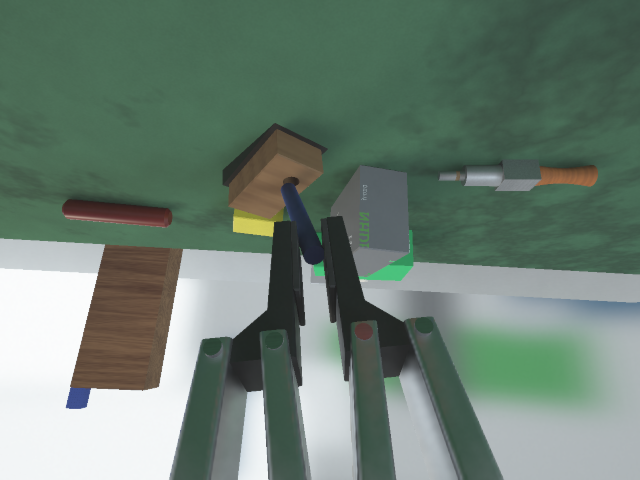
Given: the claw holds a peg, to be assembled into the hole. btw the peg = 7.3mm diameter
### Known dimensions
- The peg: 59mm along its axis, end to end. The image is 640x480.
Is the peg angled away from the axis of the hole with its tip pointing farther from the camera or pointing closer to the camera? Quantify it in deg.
Farther, 33 deg
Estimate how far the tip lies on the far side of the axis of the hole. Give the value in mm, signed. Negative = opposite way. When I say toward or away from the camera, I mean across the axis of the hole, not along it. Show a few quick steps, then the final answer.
Tip at (288, 190), hole at (291, 181)
Gap along the axis ≈ 2.1 mm
Pushed straight in, it lands at (288, 186)
Its miss has a component of 4.4 px farther from the camera
Scale that way ≈ 1.29 px/mm
Offset = 4.4 / 1.29 = 3.4 mm
=> 3.4
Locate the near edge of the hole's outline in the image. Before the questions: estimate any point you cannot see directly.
(290, 176)
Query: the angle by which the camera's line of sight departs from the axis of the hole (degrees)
53 deg
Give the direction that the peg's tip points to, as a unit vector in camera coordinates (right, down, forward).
[-0.22, -0.48, 0.85]
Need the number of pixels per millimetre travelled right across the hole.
2.2
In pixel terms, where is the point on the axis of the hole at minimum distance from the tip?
(291, 185)
